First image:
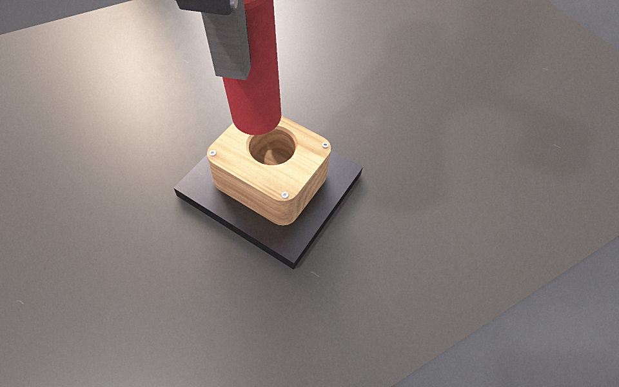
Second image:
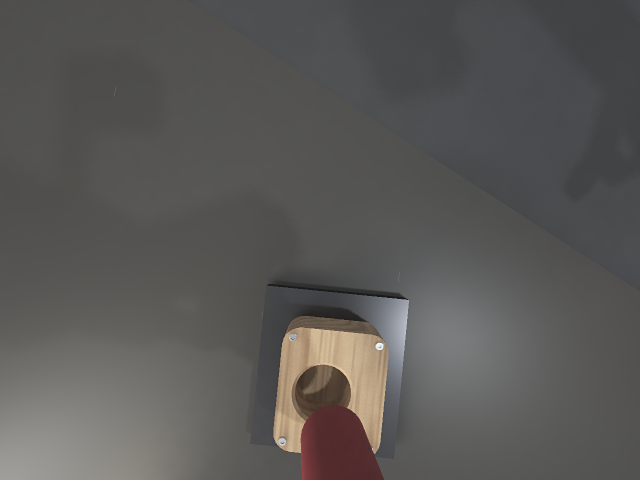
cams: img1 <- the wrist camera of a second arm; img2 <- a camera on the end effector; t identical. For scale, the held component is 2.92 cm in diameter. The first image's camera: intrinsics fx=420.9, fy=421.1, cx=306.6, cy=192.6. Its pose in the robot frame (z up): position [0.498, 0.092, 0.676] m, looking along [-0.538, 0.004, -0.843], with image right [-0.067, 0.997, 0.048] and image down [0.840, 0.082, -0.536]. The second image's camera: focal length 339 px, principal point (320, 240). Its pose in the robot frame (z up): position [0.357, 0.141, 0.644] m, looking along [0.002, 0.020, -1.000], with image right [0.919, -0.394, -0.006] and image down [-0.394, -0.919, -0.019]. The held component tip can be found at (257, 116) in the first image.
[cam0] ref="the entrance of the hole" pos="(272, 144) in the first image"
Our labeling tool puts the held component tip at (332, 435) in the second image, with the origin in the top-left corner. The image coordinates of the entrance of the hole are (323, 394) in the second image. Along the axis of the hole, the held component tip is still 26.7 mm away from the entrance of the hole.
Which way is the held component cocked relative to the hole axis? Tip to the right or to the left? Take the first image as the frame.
Right
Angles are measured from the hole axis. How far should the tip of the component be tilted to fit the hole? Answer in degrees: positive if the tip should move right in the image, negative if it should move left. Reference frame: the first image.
-3°
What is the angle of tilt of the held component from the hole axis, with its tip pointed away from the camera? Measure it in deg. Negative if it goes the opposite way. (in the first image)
4
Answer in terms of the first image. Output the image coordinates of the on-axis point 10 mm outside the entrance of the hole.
(271, 134)
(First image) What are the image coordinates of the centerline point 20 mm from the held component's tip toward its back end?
(253, 94)
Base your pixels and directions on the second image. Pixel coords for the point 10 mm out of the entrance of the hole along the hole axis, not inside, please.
(323, 402)
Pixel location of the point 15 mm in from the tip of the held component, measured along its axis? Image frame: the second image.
(336, 455)
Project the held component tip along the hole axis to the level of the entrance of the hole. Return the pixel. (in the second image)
(330, 407)
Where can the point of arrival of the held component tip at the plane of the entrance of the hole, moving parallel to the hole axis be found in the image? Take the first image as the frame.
(259, 145)
